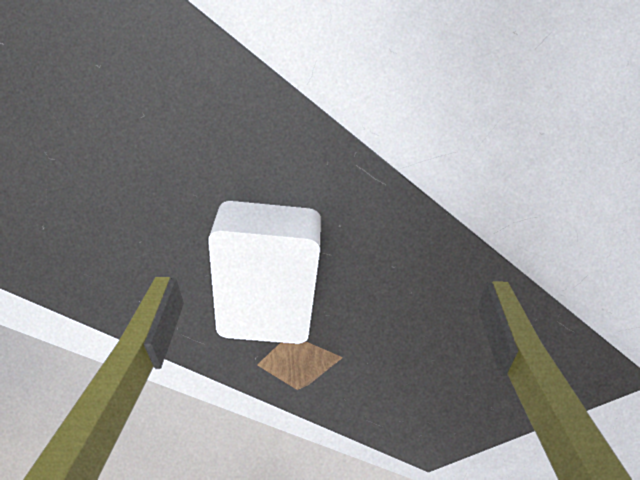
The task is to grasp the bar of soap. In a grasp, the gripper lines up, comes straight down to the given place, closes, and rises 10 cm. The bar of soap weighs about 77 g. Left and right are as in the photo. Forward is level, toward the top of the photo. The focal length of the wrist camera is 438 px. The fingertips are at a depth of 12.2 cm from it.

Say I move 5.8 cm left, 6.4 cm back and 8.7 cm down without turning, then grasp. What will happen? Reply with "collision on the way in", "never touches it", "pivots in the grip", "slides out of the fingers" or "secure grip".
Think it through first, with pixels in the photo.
Open fingertips: (140, 249) and (299, 251)
Their height above the table: 0.6 cm
Way in: a finger hits the bar of soap at (300, 281).
Answer: collision on the way in
